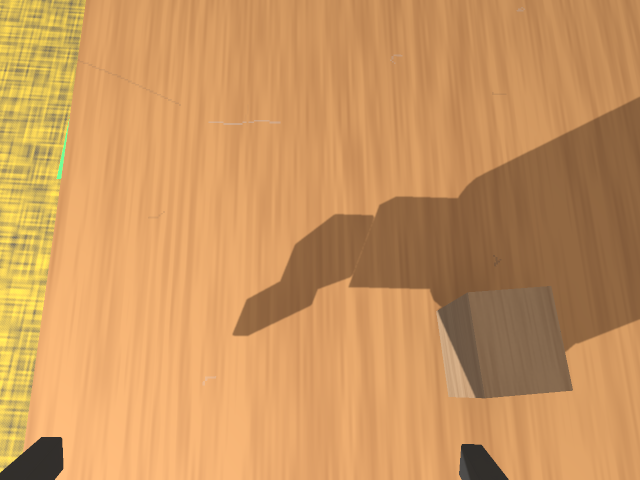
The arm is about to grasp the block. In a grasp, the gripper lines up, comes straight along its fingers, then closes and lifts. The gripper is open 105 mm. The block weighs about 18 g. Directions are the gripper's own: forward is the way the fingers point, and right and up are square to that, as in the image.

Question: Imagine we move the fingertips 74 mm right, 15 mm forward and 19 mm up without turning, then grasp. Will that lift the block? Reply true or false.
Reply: true

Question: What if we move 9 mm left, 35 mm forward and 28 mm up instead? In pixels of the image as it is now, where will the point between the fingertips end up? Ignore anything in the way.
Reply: [244, 315]

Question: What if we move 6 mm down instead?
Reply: [264, 477]
